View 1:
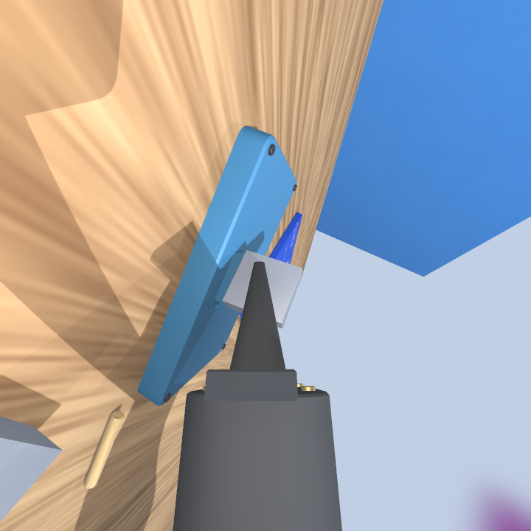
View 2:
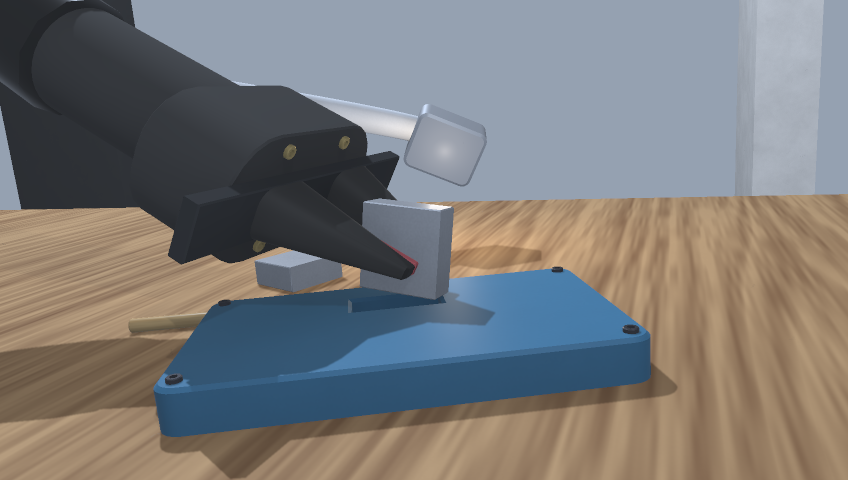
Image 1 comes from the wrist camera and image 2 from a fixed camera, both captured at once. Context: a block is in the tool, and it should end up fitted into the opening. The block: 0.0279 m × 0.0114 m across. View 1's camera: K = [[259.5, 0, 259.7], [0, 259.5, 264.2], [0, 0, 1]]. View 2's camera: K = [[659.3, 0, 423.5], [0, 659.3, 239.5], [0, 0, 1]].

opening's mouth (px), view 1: (228, 280)
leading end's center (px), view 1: (236, 278)
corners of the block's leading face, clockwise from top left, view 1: (246, 249), (249, 259), (227, 307), (221, 300)
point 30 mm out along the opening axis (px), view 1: (281, 308)
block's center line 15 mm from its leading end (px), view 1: (264, 288)
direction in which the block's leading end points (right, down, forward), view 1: [-0.92, -0.31, 0.25]
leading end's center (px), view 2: (403, 290)
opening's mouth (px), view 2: (395, 300)
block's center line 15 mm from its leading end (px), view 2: (406, 246)
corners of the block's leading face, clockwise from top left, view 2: (359, 287), (375, 280), (448, 292), (435, 300)
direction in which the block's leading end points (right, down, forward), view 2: [-0.06, 0.98, 0.18]
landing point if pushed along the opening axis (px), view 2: (404, 299)
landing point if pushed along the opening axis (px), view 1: (230, 275)
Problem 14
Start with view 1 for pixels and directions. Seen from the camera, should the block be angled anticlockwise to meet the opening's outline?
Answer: Yes
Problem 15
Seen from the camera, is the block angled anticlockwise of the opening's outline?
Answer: No
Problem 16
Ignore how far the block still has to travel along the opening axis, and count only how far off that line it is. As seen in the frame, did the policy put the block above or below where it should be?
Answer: Above
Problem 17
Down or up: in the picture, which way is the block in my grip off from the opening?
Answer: up
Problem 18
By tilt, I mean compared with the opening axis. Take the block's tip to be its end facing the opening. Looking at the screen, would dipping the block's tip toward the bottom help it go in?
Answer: No
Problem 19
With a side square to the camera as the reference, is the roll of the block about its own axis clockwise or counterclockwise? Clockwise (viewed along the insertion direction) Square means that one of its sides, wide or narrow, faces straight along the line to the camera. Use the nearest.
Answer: clockwise
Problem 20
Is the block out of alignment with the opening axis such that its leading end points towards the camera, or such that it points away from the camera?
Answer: away
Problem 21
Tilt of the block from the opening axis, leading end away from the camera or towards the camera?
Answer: away
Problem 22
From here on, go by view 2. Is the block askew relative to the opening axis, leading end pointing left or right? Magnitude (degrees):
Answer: 8° left
